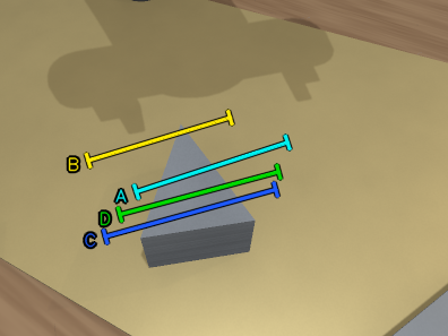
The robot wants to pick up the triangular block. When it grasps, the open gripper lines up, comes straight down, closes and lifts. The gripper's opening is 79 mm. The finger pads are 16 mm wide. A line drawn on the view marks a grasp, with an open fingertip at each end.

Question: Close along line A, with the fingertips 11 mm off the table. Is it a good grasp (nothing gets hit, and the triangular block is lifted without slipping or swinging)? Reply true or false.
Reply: true
